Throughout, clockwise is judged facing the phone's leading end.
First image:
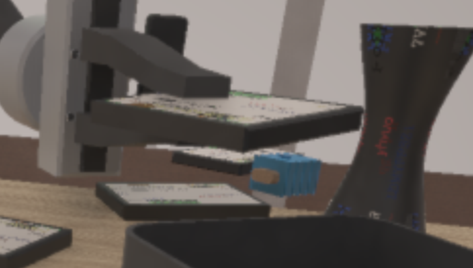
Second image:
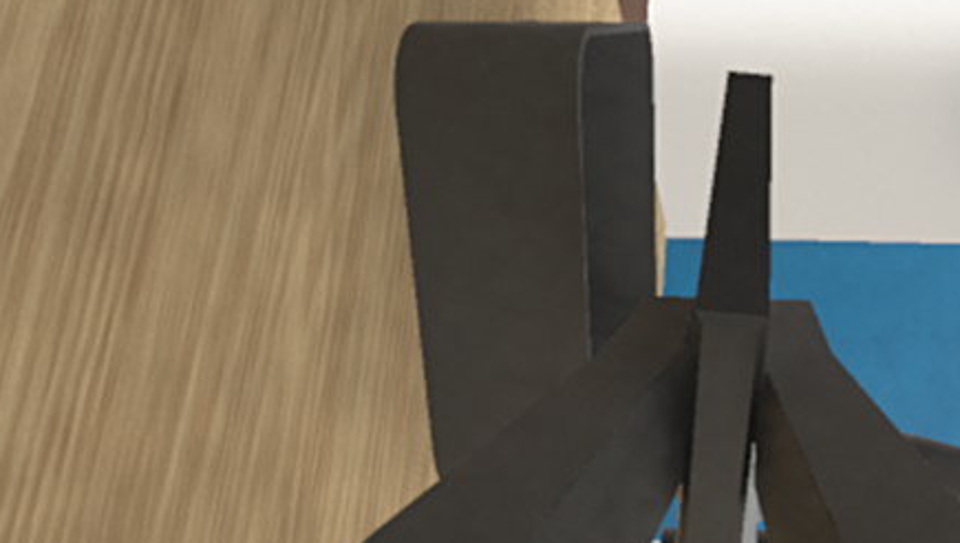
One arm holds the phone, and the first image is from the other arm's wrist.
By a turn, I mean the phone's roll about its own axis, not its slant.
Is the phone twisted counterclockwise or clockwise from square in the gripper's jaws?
Counterclockwise
